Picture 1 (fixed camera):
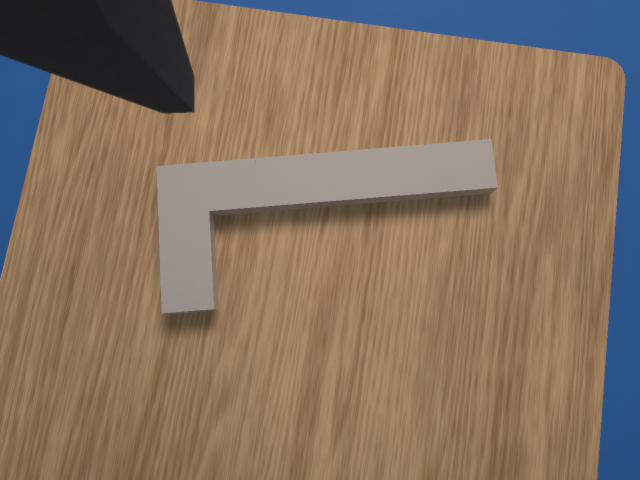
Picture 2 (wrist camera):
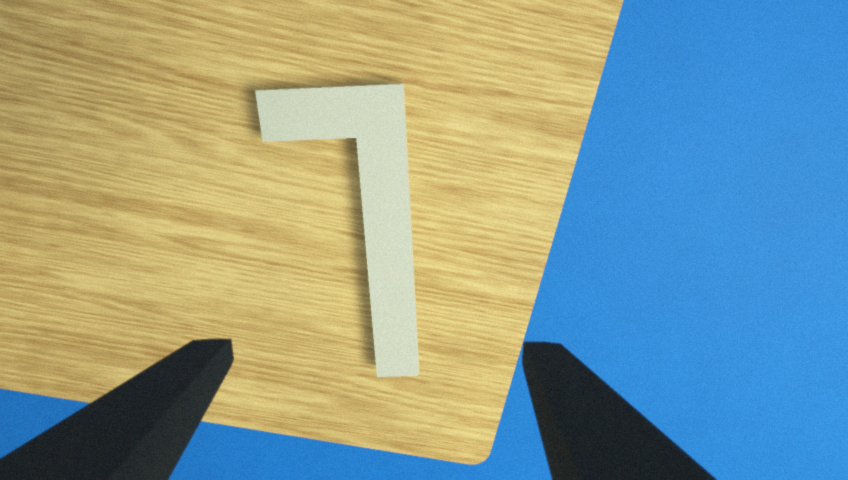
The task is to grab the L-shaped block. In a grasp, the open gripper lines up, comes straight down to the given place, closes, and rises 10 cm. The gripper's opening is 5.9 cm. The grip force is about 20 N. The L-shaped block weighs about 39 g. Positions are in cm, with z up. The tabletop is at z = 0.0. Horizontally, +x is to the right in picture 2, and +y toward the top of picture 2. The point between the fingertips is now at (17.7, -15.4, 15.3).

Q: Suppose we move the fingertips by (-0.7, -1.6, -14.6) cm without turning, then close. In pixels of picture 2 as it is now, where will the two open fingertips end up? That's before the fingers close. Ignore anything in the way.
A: (331, 218) and (453, 219)

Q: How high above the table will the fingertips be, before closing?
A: 0.7 cm

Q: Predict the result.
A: It's held firmly, and lifts cleanly.

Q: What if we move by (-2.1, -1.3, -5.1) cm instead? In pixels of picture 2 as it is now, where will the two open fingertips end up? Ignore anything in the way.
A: (230, 298) and (422, 299)

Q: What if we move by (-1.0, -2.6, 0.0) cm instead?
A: (203, 449) and (471, 452)

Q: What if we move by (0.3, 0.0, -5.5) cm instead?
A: (307, 252) and (501, 254)
